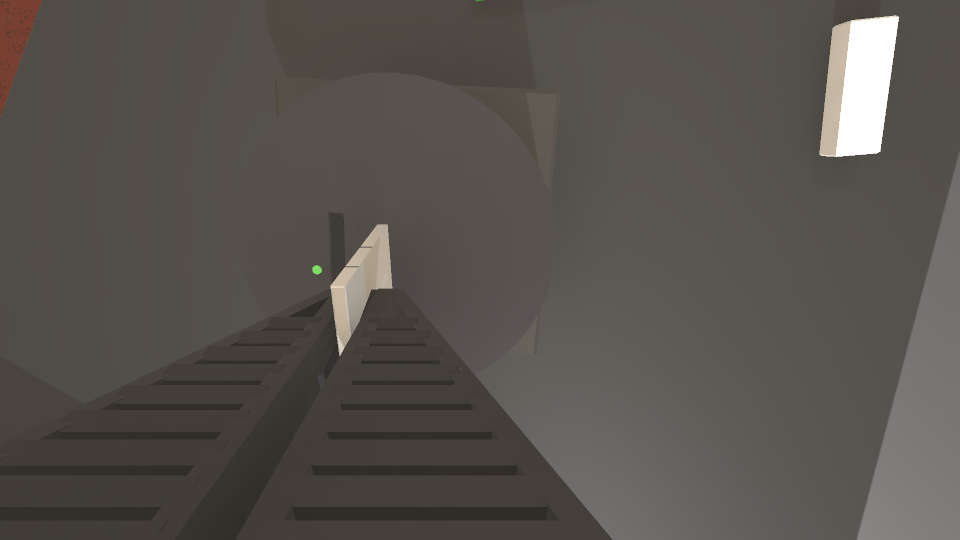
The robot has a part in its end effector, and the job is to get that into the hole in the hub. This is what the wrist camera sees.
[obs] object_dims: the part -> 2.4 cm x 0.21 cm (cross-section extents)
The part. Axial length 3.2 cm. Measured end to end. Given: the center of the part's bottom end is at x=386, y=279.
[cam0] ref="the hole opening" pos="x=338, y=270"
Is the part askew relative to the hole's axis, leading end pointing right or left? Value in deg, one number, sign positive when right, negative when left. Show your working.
Leading end at x=386, y=279
10 mm back along its center line: x=377, y=298
If it were straight, that would be at x=374, y=294
The difference has a component of 2.5 px right
At about 5.15 px/mm, that's 2.5 / 5.15 = 0.5 mm
Its rear end leans asin(0.5 / 10) = 3° that way, so its leading end points left
Answer: -3

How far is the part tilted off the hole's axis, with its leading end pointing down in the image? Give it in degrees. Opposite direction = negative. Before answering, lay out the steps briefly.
Leading end at x=386, y=279
10 mm back along its center line: x=377, y=298
If it were straight, that would be at x=374, y=294
The difference has a component of 4.5 px down in the image
At about 4.94 px/mm, that's 4.5 / 4.94 = 0.9 mm
Its rear end leans asin(0.9 / 10) = 5° that way, so its leading end points up in the image
Answer: -5

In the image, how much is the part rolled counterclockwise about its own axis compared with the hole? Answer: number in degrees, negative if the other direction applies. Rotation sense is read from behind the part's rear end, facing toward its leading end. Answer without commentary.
3

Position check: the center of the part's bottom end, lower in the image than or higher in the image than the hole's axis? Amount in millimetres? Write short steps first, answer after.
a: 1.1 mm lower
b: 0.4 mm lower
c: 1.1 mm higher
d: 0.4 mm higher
Leading end at x=386, y=279, hole at x=338, y=270
Gap along the axis ≈ 2.2 mm
Pushed straight in, it lands at x=389, y=276
Its miss has a component of 4.8 px down in the image
Scale that way ≈ 4.44 px/mm
Offset = 4.8 / 4.44 = 1.1 mm
Answer: a

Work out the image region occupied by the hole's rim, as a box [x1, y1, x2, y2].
[329, 213, 346, 324]

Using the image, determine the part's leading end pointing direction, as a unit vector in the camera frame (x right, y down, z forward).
[0.00, -0.36, 0.93]

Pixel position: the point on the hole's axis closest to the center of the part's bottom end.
x=334, y=273

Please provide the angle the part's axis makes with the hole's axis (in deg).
6
